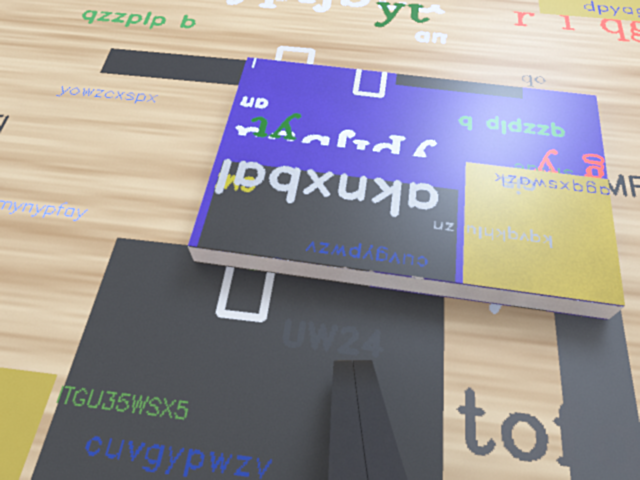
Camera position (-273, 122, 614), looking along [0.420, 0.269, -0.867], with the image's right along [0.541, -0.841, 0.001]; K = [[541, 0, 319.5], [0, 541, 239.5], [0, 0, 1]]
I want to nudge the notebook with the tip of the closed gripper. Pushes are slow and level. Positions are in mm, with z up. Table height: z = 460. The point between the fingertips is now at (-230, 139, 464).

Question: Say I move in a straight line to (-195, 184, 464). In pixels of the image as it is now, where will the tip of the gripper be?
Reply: (289, 208)

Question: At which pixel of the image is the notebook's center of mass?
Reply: (407, 173)

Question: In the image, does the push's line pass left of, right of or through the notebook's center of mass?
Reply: Left of it

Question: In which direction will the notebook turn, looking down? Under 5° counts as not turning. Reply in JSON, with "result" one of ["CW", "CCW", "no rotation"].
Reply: {"result": "CW"}

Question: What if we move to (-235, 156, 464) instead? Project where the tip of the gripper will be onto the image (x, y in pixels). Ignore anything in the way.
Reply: (292, 350)

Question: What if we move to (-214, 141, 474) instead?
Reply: (376, 305)

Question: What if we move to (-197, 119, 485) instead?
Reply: (484, 283)
